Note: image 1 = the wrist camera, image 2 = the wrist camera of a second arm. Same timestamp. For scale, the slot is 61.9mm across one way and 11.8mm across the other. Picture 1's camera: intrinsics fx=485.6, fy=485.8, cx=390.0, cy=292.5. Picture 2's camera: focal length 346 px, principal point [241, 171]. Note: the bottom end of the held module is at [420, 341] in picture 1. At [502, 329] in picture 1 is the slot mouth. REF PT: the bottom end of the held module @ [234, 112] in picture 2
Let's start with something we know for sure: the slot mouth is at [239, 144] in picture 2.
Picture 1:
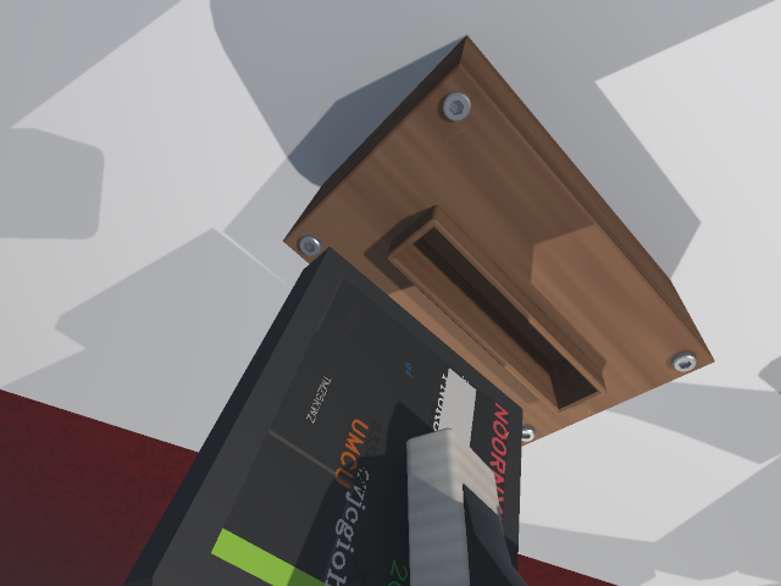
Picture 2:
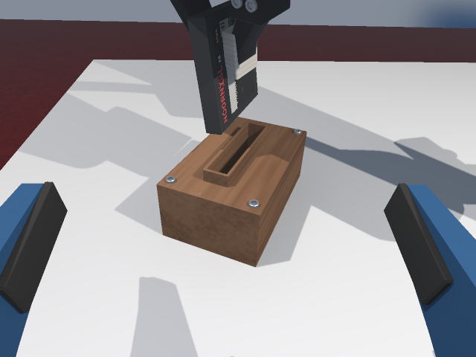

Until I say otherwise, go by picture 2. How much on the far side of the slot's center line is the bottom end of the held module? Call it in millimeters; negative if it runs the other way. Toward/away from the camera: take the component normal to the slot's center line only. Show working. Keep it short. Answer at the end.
Picture 2: leading end at [234, 112], slot at [239, 144]
Picture 1: leading end at [420, 341], slot at [502, 329]
Let g be the gap along the axis, d the offset away from picture 2's camera, and s the offset to the right in picture 2
s ≈ -3.4 mm
In picture 2 it looks 19.8 mm out along the axis: 0.87 g + 0.5 d = 19.8
In picture 1 it looks -17.8 mm across the axis (right is positive): -0.86 d + 0.51 s = -17.8
Solving: g = 12.0 mm, d = 18.7 mm
Final answer: 18.7
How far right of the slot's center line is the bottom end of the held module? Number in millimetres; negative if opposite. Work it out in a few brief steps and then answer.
Leading end at [234, 112], slot at [239, 144]
Gap along the axis ≈ 12.0 mm
Pushed straight in, it lands at [234, 129]
Its miss has a component of 5.4 px left
Scale that way ≈ 1.61 px/mm
Offset = 5.4 / 1.61 = 3.4 mm
Final answer: -3.4
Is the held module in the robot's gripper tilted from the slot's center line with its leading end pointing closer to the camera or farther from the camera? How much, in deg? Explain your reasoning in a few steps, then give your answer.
If it were straight, the held module would be seen about 65° from end-on
It's seen about 66° from end-on
Its rear end leans 66 - 65 = 1° farther from the camera, so its leading end points closer to the camera
Final answer: closer, 1 deg
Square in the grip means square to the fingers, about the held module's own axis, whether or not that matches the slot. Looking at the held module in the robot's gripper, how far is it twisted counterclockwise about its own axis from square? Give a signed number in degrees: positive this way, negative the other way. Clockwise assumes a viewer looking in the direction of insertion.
17
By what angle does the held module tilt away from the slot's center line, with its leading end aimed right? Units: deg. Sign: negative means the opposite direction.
8
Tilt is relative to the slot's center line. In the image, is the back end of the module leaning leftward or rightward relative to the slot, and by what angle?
Leftward, 8°
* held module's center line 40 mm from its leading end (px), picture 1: [376, 520]
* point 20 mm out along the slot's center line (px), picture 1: [504, 390]
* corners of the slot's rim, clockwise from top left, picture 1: [395, 259], [432, 228], [598, 392], [558, 411]
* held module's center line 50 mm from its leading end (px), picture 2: [225, 28]
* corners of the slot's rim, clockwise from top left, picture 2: [248, 122], [265, 125], [226, 173], [206, 168]
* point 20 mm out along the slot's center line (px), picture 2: [240, 113]
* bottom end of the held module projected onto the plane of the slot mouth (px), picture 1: [426, 309]
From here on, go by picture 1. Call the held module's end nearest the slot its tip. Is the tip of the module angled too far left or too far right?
Too far right
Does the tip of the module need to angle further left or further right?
Further left
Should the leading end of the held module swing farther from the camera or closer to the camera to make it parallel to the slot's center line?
farther
